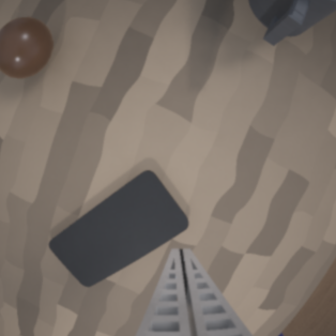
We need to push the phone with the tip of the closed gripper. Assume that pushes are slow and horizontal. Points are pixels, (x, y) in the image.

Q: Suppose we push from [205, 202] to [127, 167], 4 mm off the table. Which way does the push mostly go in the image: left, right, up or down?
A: left

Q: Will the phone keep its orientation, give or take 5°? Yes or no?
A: No
